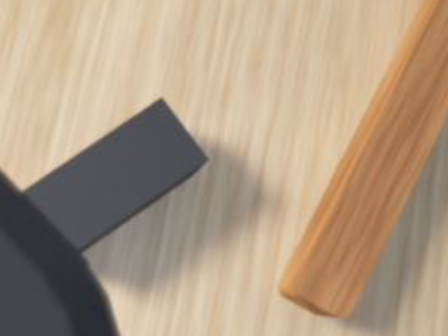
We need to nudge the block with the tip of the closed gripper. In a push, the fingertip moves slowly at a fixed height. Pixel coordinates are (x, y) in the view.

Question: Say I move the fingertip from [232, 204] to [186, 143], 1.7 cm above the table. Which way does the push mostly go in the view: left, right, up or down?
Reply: up

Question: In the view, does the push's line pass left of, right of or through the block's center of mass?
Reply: Right of it

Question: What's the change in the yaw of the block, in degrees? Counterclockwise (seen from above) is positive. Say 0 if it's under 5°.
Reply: 26
